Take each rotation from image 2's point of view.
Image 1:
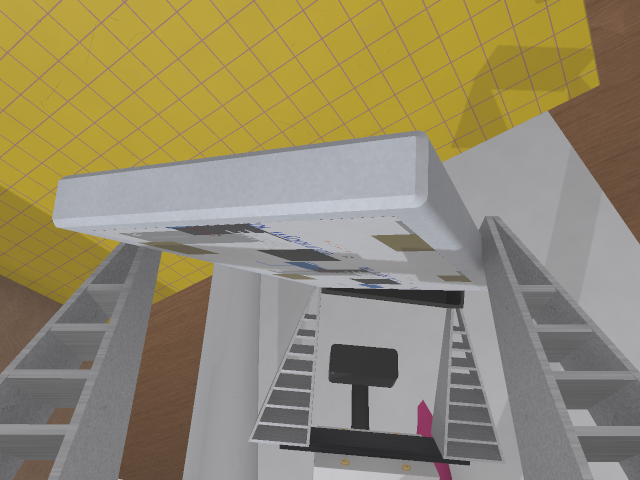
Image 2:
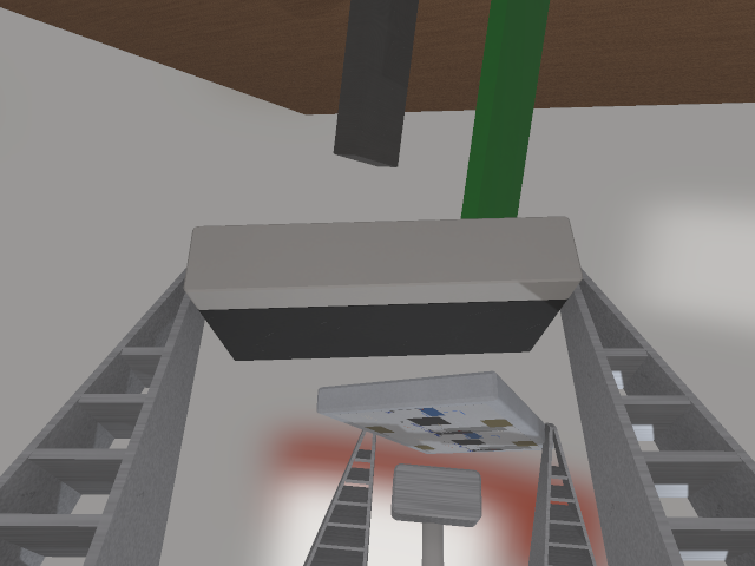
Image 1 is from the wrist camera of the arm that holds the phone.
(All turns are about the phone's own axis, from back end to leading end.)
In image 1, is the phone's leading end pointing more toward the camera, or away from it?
away

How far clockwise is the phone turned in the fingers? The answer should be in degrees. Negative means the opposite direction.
-4
